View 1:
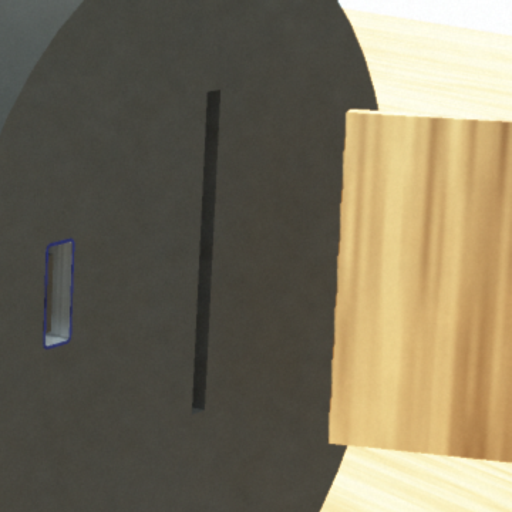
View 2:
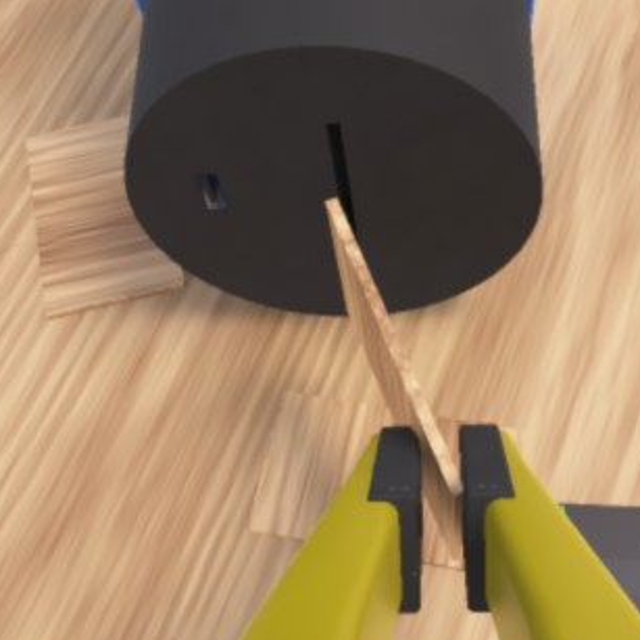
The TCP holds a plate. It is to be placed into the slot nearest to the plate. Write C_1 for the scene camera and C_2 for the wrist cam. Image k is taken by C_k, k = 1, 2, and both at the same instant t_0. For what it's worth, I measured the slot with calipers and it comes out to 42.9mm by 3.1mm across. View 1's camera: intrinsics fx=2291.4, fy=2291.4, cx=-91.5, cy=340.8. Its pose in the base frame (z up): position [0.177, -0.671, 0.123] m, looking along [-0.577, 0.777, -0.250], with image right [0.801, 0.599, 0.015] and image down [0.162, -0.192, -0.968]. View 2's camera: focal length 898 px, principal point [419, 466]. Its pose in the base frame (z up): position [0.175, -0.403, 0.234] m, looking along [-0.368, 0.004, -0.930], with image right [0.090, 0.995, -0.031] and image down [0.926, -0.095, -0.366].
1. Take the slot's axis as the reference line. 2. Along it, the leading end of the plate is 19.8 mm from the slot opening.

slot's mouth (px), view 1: [206, 254]
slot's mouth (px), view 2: [343, 188]
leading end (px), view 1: [338, 278]
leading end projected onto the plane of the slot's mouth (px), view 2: [343, 188]
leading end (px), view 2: [342, 259]
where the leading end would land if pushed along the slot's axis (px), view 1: [205, 254]
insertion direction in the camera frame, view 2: [-0.01, -0.93, 0.37]
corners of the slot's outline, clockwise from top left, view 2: [325, 123], [339, 122], [358, 242], [346, 242]
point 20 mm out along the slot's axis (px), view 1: [339, 278]
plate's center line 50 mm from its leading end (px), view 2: [421, 444]
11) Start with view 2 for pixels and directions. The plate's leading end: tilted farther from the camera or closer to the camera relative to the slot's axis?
farther
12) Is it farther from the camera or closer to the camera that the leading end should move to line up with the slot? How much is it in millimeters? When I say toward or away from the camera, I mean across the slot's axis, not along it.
0.0 mm
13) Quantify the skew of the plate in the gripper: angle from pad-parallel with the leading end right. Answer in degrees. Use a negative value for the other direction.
-21
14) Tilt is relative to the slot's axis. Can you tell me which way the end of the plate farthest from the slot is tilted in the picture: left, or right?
Right
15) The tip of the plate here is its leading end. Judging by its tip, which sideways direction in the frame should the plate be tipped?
Right
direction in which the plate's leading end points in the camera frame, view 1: [-0.94, -0.09, 0.34]
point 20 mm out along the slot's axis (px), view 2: [342, 259]
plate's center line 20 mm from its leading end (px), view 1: [502, 292]
